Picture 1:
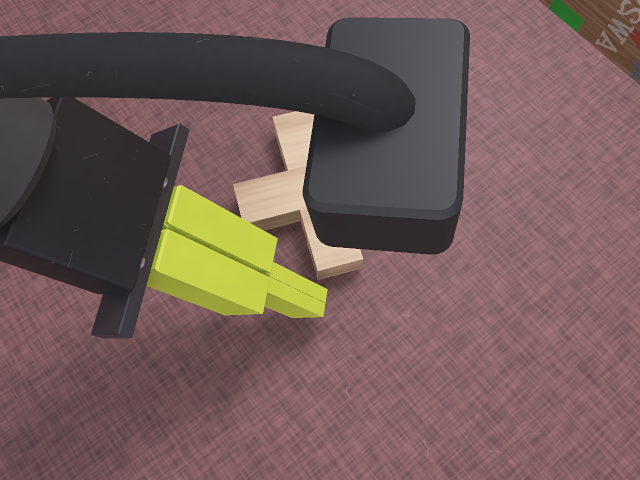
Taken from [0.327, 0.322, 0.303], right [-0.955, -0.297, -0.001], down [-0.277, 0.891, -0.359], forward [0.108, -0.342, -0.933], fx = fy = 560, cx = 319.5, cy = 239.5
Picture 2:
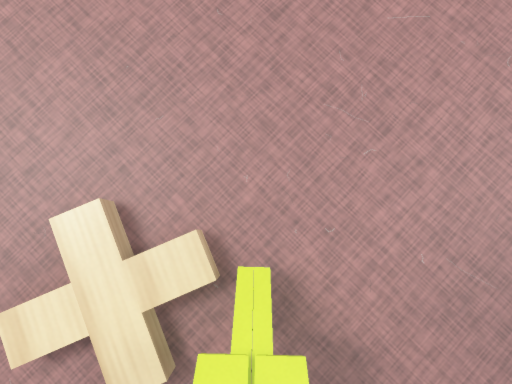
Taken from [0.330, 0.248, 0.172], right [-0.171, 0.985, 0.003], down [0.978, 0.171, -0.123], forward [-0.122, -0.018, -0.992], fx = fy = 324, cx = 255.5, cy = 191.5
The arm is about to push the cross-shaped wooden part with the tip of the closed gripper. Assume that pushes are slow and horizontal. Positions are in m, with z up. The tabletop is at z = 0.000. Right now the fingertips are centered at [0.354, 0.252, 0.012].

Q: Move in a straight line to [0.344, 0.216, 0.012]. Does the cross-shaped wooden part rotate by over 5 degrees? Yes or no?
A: Yes

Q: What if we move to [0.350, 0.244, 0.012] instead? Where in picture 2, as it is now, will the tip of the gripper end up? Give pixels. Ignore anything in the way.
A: [239, 271]

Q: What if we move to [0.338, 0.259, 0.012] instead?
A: [272, 251]
